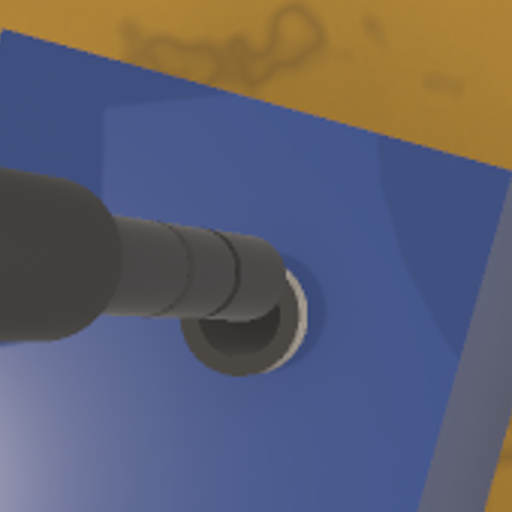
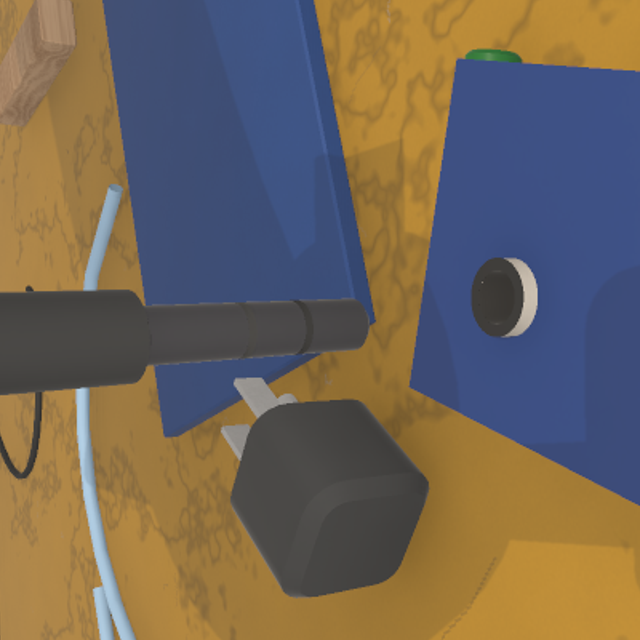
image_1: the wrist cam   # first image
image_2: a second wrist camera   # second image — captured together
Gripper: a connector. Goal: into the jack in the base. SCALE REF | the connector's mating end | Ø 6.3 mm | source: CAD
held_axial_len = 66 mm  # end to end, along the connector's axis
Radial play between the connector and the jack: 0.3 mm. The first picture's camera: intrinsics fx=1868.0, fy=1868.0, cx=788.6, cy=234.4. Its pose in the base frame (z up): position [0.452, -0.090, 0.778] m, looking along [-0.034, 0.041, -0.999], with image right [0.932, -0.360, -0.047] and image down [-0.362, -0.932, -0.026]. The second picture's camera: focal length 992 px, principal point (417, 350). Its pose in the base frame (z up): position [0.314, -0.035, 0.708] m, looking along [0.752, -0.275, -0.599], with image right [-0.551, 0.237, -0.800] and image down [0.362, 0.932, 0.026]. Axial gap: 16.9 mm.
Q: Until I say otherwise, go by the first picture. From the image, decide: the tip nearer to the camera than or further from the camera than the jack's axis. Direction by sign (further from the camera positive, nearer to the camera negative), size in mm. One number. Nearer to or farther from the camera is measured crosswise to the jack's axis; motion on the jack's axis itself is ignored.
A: -6.7
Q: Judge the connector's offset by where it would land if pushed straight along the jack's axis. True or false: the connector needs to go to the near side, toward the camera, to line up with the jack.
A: False
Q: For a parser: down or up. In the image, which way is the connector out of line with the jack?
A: up
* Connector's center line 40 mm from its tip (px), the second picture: (30, 342)
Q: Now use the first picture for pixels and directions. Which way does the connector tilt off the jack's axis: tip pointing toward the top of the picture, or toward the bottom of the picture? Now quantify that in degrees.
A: Down, 2°
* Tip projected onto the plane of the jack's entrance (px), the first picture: (317, 278)
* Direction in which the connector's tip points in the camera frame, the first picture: [0.12, 0.06, 0.99]
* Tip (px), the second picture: (358, 324)
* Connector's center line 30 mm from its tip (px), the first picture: (43, 258)
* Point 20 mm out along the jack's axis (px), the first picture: (146, 320)
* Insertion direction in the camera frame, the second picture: [0.80, -0.03, 0.60]
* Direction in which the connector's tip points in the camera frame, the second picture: [0.75, -0.06, 0.65]
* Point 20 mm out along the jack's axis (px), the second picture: (366, 296)
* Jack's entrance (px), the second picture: (496, 297)
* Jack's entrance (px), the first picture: (239, 315)
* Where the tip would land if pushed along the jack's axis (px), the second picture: (464, 322)
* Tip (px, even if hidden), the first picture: (250, 278)
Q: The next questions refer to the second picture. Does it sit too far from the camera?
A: Yes.
